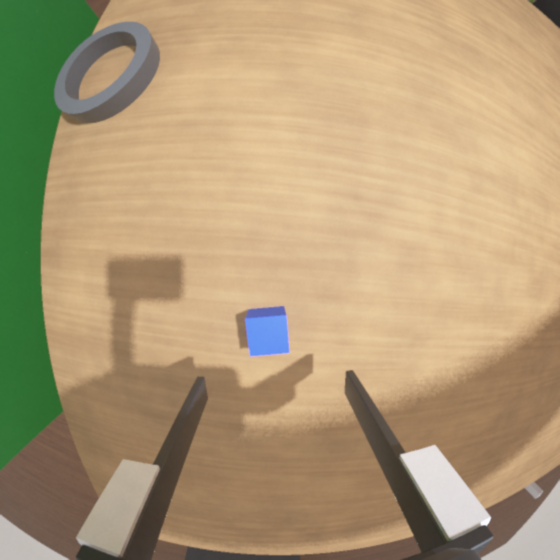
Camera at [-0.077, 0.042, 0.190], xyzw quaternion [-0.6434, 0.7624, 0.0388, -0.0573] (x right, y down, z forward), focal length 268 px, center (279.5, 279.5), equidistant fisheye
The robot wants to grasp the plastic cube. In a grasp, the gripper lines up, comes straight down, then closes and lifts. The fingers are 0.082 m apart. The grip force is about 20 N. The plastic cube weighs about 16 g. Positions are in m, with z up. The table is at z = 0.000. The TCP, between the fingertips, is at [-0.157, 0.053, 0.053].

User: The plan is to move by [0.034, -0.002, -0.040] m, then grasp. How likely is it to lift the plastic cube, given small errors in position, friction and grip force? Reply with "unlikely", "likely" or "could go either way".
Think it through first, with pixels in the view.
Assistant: Open fingertips: [210, 315] and [328, 310]
Their height above the table: 0.012 m
Way in: clear.
The fingers overlap it by 0.014 m from their tips.
Width at the pads: 0.025 m
Once gripped, the pads press on it head-on.
Weight: about 16 g
Center of mass: [267, 330], 0.010 m horizontally from the middle of where it's gripped
The pads can hold that.
Answer: likely
